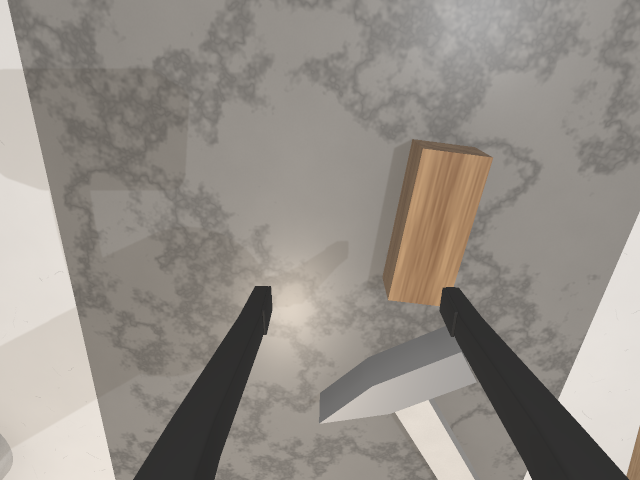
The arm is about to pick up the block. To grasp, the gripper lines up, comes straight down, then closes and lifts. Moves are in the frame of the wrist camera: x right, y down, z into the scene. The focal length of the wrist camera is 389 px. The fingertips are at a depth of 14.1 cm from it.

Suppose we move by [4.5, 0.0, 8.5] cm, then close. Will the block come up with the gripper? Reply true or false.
true

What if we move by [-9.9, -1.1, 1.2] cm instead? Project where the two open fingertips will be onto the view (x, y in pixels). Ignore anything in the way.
[27, 264] and [179, 265]

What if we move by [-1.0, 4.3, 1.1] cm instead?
[249, 402] and [405, 404]
